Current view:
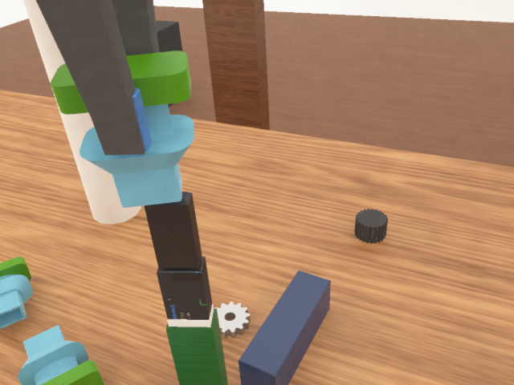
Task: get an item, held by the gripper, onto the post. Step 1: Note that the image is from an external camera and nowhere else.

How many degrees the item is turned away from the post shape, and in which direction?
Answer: 9° counterclockwise
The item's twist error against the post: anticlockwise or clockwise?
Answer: The twist error is anticlockwise.
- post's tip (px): (167,195)
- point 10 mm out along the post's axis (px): (164,180)
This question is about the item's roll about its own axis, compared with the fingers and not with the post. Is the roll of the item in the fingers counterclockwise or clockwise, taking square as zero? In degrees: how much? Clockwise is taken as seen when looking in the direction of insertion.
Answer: counterclockwise, 9°
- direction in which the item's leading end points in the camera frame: [0.07, 0.78, 0.62]
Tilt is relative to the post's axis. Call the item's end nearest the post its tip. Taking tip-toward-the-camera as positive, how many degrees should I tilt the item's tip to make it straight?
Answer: 4 degrees
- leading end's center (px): (153,194)
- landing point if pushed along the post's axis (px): (153,197)
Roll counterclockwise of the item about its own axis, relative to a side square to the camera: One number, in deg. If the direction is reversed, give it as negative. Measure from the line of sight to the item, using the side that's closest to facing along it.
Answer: -12
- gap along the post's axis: 2 mm
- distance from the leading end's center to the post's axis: 7 mm
